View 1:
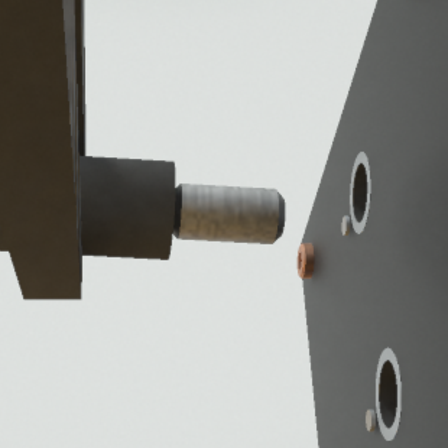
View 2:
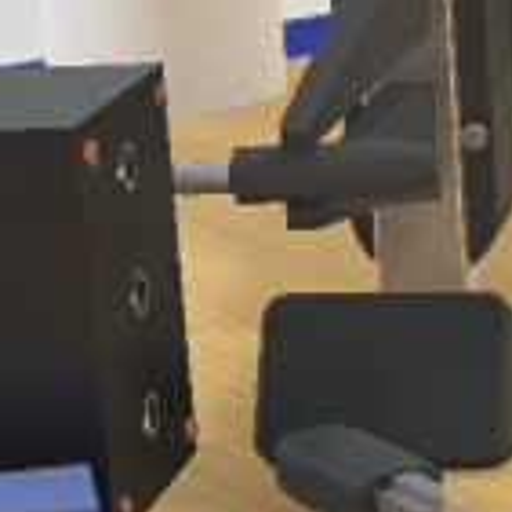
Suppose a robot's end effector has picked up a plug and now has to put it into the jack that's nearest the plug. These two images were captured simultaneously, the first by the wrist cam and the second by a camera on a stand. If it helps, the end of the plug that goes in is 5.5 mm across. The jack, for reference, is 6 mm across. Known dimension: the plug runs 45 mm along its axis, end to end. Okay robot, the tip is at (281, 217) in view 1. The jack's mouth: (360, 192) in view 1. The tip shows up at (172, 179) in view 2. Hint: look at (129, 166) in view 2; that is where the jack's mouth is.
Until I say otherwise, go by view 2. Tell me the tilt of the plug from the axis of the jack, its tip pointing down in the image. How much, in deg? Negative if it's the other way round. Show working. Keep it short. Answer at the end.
Tip at (172, 179)
30 mm back along its center line: (348, 170)
If it were straight, that would be at (347, 174)
The difference has a component of 4.0 px up in the image
At about 6.08 px/mm, that's 4.0 / 6.08 = 0.7 mm
Its back end leans asin(0.7 / 30) = 1° that way, so its tip points down in the image
Answer: 1

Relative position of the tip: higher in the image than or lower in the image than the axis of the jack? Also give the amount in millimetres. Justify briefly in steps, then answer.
Tip at (172, 179), jack at (129, 166)
Gap along the axis ≈ 7.8 mm
Pushed straight in, it lands at (128, 181)
Its miss has a component of 14.8 px down in the image
Scale that way ≈ 6.0 px/mm
Offset = 14.8 / 6.0 = 2.5 mm
Answer: lower, 2.5 mm

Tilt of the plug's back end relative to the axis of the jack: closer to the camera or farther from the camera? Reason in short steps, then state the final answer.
If it were straight, the plug would be seen about 75° from end-on
It's seen about 77° from end-on
Its back end leans 77 - 75 = 2° farther from the camera, so its tip points closer to the camera
Answer: farther

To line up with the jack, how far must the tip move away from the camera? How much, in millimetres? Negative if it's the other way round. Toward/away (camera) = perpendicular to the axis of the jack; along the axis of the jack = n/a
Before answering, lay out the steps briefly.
View 2: tip at (172, 179), jack at (129, 166)
View 1: tip at (281, 217), jack at (360, 192)
Let g be the gap along the axis, d the offset away from view 2's camera, and s the offset downward in view 2
s ≈ 2.5 mm
In view 2 it looks 7.3 mm out along the axis: 0.96 g + 0.27 d = 7.3
In view 1 it looks 7.5 mm out along the axis: 0.97 g - 0.22 d - 0.1 s = 7.5
Solving: g = 7.8 mm, d = -0.8 mm
Answer: 0.8
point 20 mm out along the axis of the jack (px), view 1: (158, 188)
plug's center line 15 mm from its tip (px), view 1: (130, 208)
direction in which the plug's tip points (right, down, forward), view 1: [1.00, 0.05, 0.05]
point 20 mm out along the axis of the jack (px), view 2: (244, 162)
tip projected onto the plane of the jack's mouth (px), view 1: (360, 219)

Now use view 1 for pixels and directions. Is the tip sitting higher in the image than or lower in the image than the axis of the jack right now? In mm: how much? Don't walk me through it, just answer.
lower, 2.6 mm

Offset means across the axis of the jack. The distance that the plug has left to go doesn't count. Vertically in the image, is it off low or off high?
Low
